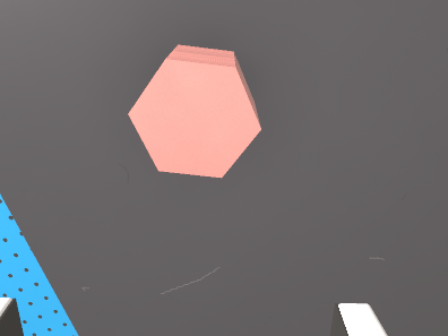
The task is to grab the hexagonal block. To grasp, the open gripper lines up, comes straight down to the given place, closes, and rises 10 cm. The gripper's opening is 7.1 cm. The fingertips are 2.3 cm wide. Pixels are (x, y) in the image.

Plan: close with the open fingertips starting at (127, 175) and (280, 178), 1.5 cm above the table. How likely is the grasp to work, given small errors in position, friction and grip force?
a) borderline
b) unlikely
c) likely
b
